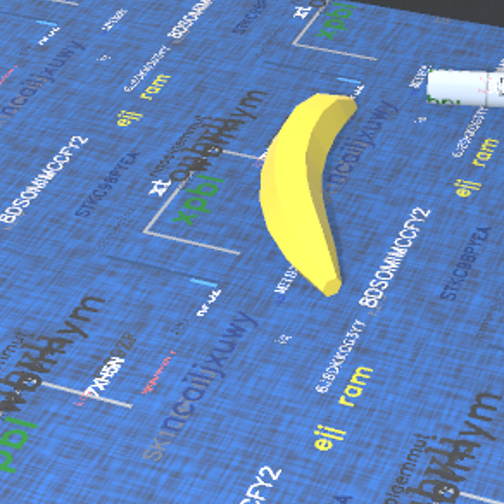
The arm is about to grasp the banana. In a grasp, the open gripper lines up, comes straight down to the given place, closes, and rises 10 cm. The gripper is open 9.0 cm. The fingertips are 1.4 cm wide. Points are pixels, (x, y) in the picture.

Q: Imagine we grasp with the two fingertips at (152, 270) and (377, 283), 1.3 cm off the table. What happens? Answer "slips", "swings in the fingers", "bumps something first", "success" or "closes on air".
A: closes on air
